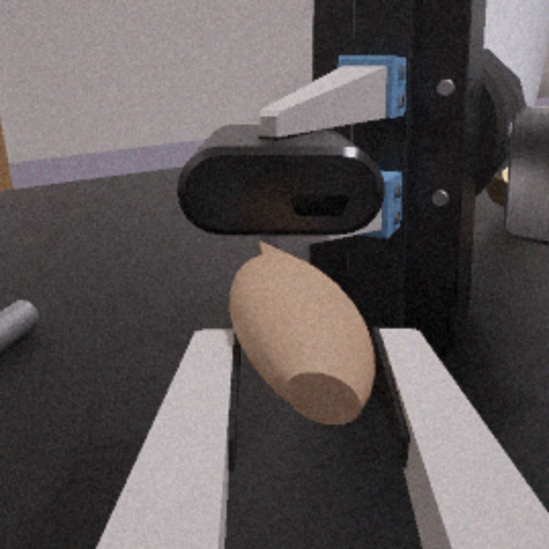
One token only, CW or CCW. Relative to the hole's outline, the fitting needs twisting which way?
CCW

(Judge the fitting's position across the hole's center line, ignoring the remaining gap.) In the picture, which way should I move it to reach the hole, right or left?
right

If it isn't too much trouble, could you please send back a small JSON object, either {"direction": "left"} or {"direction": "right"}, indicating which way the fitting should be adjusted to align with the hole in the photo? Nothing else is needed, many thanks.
{"direction": "right"}

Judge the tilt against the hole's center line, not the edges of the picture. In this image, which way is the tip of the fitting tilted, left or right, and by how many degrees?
Left, 4 degrees

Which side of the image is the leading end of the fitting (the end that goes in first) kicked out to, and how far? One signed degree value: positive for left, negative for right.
4°

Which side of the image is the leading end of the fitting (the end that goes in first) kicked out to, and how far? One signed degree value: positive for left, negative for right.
4°

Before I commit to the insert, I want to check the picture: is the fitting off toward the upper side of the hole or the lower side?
It's off toward the lower side in the picture.
